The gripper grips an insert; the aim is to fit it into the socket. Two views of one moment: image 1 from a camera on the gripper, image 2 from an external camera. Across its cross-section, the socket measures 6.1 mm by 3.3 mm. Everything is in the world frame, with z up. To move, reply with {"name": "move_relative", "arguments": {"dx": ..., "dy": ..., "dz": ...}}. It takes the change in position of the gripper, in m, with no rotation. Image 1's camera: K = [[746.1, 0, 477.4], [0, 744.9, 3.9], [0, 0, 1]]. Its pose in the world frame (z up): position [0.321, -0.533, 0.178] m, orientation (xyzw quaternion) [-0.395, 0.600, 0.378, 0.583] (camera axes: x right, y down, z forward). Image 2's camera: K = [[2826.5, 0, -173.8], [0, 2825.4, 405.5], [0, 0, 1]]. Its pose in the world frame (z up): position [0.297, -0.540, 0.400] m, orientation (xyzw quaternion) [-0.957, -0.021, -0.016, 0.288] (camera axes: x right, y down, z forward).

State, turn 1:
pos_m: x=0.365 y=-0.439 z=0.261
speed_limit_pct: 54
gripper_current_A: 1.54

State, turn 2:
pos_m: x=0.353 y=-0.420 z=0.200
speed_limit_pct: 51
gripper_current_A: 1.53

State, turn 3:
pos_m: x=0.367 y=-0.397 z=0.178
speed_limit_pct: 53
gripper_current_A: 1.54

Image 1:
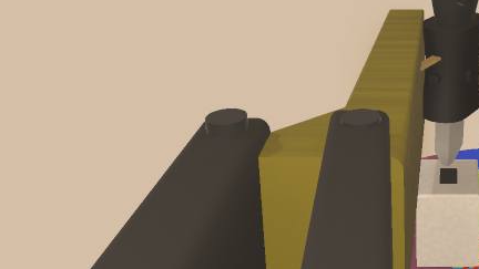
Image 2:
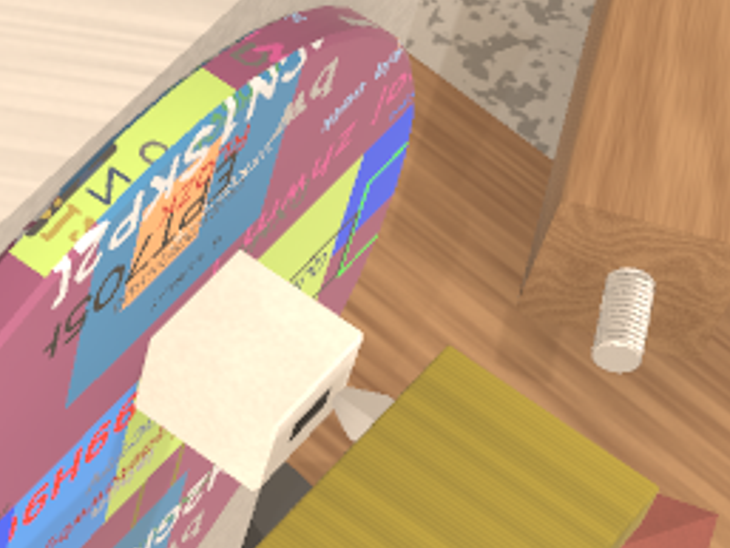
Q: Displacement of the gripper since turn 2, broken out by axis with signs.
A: x=0.014 y=0.023 z=-0.022
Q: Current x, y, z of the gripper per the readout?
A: x=0.367 y=-0.397 z=0.178
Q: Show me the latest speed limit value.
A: 53%
